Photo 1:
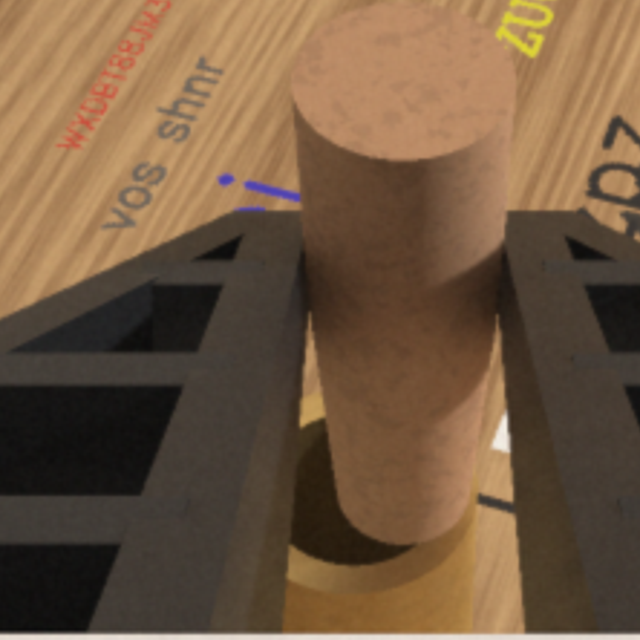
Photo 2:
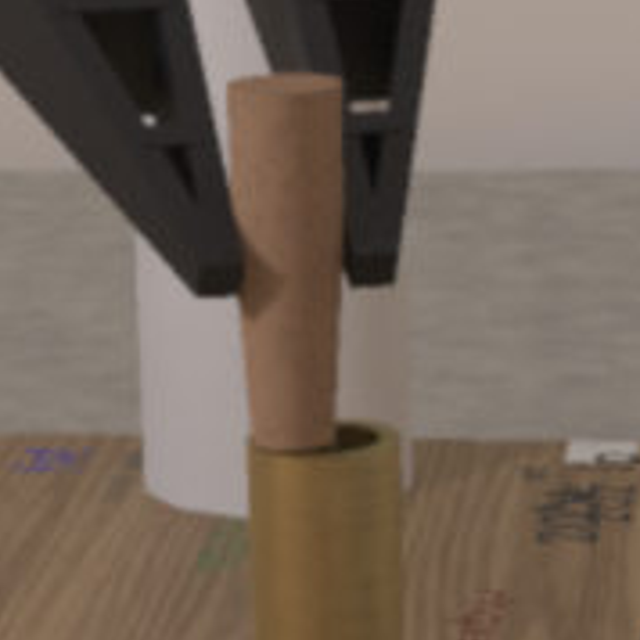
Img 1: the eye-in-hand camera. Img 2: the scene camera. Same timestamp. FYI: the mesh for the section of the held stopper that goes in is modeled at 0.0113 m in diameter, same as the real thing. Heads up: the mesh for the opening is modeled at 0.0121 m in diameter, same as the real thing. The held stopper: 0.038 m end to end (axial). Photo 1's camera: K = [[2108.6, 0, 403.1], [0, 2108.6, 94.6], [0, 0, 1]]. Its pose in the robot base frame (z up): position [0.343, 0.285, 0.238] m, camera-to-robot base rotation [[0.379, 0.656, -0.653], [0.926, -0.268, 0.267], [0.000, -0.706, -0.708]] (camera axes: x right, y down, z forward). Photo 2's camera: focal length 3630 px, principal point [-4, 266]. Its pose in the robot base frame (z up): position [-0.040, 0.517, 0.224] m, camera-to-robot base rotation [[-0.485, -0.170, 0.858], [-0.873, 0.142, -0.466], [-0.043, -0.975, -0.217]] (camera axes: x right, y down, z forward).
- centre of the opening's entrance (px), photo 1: [354, 486]
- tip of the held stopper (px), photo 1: [403, 487]
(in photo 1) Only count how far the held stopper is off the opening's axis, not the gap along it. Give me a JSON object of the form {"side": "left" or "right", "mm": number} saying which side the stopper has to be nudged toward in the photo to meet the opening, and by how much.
{"side": "left", "mm": 3.2}
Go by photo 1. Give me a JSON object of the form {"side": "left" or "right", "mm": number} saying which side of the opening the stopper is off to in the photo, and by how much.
{"side": "right", "mm": 3.2}
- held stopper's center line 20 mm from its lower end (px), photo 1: [403, 292]
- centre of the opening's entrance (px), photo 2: [323, 438]
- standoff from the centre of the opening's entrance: 0.2 mm
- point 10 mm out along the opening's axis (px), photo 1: [352, 394]
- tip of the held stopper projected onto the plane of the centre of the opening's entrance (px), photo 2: [293, 439]
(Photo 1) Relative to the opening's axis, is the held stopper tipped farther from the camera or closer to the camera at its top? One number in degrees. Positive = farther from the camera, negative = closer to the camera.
0
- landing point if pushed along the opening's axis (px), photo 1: [403, 488]
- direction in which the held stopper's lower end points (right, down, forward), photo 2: [0.04, 0.98, 0.22]
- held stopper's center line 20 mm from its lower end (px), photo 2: [288, 252]
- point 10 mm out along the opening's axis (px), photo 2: [321, 345]
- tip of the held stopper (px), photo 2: [293, 438]
